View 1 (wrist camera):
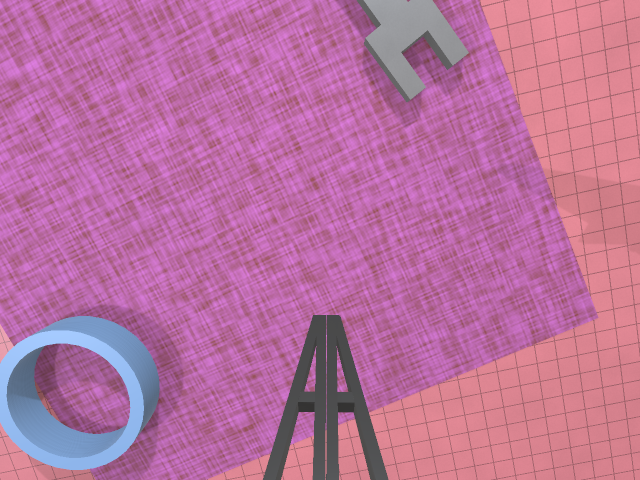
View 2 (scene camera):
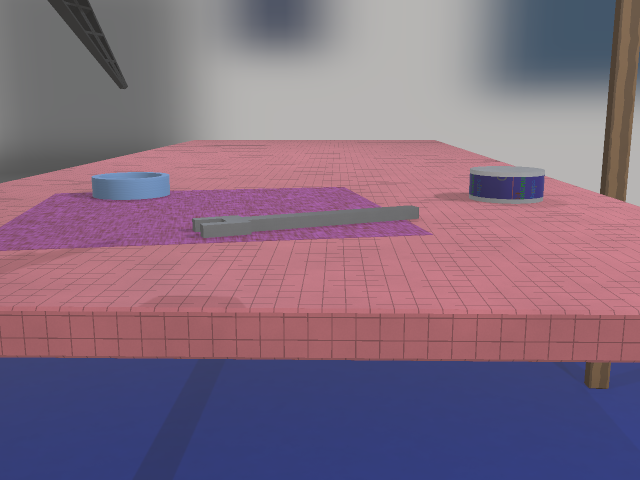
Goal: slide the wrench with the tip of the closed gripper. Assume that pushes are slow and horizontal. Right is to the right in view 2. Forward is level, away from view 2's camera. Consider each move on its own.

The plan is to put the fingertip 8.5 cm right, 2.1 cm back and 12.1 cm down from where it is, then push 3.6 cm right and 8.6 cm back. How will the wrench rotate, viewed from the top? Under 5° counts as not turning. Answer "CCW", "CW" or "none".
CCW

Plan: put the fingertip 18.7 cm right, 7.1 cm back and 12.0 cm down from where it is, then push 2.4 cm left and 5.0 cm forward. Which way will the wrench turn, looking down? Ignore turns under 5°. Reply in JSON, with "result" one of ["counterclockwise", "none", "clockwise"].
{"result": "counterclockwise"}

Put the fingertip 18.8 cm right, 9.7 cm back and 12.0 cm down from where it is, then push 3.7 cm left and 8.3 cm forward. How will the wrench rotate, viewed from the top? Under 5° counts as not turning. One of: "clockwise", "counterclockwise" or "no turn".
clockwise

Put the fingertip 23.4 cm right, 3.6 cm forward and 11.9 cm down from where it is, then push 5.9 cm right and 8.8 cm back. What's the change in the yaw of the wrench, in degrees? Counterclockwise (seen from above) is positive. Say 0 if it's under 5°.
-24

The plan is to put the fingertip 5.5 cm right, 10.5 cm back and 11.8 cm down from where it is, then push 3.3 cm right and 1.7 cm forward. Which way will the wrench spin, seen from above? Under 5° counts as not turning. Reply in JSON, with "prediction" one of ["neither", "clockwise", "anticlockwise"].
{"prediction": "neither"}

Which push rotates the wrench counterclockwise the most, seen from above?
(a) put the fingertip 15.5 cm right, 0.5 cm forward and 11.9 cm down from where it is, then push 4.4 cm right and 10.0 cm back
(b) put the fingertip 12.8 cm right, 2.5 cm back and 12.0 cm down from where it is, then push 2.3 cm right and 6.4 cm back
(b)

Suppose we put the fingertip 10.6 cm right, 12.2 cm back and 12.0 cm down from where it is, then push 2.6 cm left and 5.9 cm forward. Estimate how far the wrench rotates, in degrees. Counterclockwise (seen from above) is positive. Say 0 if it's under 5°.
-20
